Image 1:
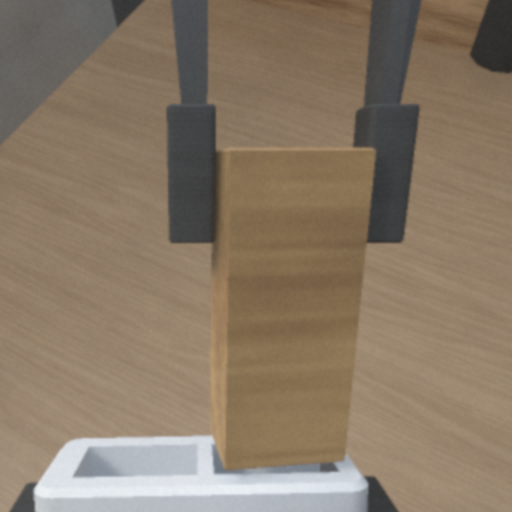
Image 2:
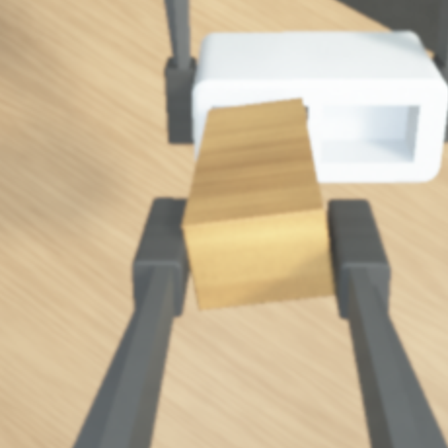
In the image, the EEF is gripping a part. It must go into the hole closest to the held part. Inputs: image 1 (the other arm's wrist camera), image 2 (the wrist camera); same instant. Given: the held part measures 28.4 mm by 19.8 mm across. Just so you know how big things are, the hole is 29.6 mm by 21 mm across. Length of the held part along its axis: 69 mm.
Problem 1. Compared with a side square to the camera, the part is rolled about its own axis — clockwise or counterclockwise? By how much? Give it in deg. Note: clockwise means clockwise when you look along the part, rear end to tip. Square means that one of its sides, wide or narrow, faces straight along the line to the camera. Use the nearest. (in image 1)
counterclockwise, 17°
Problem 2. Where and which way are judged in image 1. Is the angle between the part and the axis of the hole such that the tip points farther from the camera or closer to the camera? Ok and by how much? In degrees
farther, 9°
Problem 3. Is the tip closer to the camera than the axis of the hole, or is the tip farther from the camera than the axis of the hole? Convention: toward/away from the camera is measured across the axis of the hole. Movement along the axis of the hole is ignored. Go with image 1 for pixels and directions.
closer
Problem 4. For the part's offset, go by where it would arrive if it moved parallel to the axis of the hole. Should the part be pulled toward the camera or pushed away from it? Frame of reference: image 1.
pushed
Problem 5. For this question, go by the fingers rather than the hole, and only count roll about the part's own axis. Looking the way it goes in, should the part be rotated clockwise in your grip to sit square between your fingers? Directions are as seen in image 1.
Yes
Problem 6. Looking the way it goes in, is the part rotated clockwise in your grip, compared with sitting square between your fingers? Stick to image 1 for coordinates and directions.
No
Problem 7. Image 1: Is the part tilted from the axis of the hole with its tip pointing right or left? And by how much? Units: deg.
left, 2°
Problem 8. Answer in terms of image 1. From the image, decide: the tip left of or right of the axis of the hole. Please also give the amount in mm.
right, 1 mm
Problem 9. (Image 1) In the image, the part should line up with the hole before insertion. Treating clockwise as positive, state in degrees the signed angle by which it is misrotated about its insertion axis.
-8°
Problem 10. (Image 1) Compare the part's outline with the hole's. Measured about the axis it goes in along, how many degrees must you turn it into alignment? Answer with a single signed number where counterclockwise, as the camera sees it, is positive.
-8 degrees
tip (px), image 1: (273, 446)
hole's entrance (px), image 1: (270, 457)
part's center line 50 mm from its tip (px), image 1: (284, 241)
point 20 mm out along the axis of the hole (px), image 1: (271, 380)
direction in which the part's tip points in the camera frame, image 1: [0.00, 0.94, 0.33]
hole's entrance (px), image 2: (260, 135)
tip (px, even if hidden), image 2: (259, 132)
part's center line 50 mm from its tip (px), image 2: (259, 216)
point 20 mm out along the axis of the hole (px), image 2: (261, 172)
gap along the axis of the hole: 4 mm
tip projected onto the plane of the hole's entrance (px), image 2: (259, 125)
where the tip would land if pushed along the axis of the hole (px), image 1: (273, 461)
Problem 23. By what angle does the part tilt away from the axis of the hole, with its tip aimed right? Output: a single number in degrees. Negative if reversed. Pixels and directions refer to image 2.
+1
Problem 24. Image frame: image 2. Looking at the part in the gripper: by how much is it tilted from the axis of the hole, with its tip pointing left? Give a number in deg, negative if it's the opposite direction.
-1
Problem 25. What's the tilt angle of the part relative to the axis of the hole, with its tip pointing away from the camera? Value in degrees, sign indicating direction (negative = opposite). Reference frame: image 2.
+9
